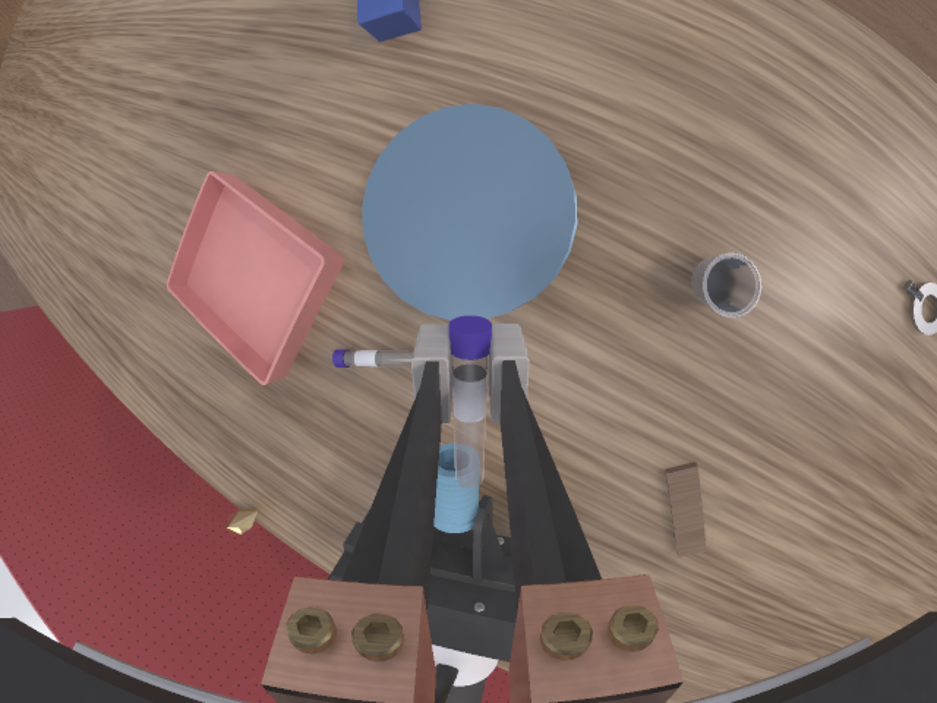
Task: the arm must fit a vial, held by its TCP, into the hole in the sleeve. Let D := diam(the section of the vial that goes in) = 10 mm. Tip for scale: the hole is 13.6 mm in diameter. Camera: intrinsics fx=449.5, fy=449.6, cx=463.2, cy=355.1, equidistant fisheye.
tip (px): [469, 479]
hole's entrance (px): [453, 459]
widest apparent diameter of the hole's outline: 34 px
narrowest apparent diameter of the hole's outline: 22 px
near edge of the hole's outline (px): [453, 470]
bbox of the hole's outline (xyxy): [436, 448, 470, 470]
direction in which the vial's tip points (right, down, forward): [0.00, 0.87, 0.49]
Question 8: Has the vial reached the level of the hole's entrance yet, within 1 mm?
no
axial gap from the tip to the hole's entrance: 6.0 mm
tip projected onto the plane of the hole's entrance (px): [469, 491]
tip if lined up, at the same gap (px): [452, 447]
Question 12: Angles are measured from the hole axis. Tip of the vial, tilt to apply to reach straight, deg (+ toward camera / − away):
2°
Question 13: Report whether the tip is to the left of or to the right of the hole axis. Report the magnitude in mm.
right, 5.8 mm
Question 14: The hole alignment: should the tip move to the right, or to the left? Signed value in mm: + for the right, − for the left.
-5.8
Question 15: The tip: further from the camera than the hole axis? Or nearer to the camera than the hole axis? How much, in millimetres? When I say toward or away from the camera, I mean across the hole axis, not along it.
nearer, 18.2 mm
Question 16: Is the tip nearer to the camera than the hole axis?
yes
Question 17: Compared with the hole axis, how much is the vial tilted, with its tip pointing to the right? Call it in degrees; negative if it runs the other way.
0
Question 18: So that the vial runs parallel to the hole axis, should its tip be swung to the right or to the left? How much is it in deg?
0 degrees
